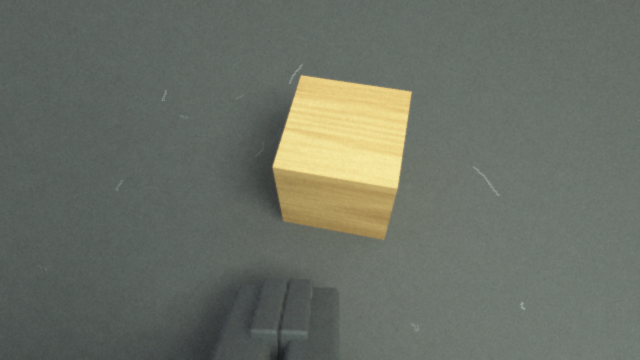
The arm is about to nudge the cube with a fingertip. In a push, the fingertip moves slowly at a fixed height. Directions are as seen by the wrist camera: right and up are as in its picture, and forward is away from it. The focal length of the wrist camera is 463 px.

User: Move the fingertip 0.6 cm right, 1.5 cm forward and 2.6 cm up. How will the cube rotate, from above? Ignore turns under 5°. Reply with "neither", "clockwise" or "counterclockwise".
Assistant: clockwise
